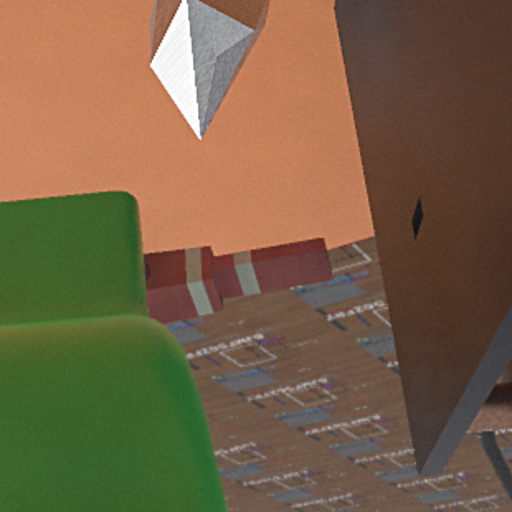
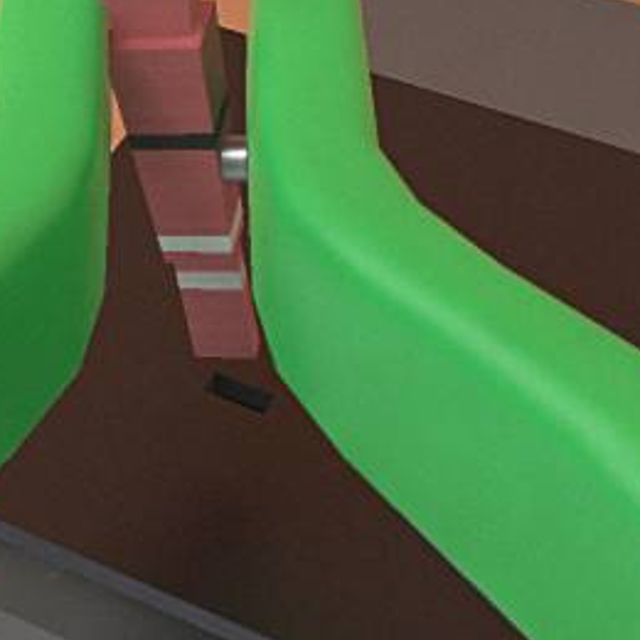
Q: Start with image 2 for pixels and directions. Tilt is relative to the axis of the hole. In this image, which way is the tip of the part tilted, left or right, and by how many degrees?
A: Right, 10 degrees
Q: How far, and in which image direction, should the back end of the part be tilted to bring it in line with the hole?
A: 10° to the right
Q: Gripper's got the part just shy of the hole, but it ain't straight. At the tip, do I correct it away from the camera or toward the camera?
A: Away
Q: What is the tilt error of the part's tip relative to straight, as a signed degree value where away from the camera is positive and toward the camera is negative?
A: -4°
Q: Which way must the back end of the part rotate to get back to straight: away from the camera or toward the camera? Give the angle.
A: Toward the camera, 4°
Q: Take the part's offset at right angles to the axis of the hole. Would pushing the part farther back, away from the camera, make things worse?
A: No
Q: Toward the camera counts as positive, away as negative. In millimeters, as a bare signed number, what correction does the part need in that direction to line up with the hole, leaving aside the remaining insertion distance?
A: -4
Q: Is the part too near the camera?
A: Yes
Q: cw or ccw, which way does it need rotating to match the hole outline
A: cw
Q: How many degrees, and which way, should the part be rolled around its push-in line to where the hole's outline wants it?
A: 15° clockwise.
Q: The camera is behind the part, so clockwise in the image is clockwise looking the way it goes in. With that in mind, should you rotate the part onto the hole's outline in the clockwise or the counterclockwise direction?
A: Rotate it in the clockwise direction.
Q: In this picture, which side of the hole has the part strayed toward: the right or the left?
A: It has strayed toward the left.
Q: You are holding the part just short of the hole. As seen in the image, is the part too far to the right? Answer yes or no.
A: No
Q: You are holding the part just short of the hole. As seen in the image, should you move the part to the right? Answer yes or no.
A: Yes
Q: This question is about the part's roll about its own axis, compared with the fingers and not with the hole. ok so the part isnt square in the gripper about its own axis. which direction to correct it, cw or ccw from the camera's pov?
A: ccw
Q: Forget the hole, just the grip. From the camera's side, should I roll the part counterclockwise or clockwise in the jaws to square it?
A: counterclockwise
